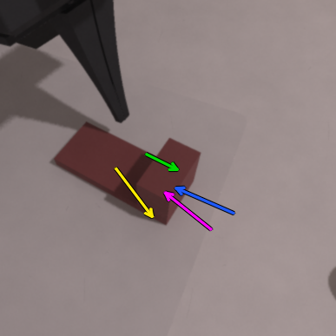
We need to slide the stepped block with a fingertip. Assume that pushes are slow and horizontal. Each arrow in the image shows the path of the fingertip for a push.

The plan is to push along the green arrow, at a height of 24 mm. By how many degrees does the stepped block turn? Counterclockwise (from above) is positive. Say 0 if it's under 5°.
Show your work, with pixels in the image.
The push goes from (146, 154) to (177, 169).
In the image, it goes mostly right.
The center of mass is at (142, 173).
The push's line passes above the center of mass.
Pushing right, above the center of mass, turns it clockwise.
Answer: -13
